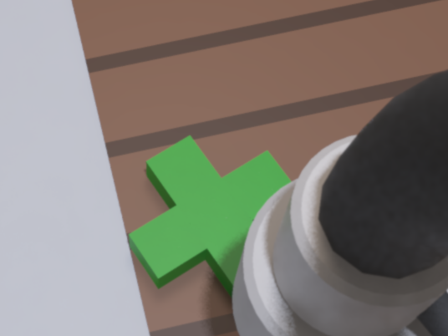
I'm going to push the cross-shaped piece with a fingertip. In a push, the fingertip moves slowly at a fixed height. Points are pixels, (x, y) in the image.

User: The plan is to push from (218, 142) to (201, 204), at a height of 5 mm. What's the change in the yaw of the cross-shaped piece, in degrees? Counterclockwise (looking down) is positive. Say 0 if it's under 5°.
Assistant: 17
